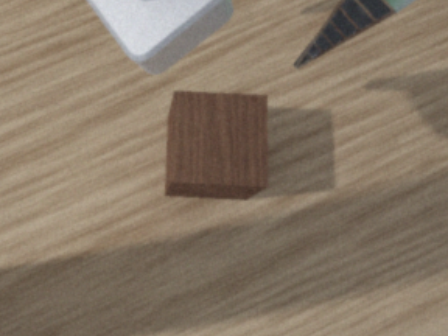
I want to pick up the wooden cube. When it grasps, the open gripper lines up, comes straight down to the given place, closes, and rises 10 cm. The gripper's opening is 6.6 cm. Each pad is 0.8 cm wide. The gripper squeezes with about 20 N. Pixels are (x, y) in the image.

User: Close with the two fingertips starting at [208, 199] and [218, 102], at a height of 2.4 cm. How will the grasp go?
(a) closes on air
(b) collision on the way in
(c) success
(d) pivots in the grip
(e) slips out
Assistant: c
